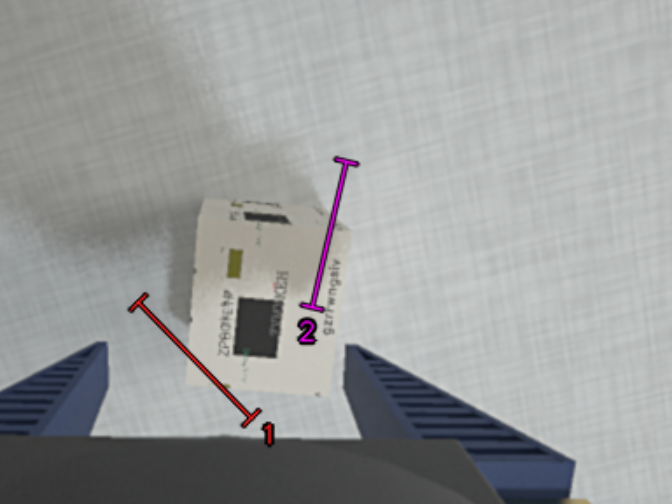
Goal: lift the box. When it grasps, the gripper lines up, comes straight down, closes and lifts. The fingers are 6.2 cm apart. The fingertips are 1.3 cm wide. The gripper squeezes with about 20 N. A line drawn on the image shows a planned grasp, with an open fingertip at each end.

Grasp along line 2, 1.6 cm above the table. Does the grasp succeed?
No.
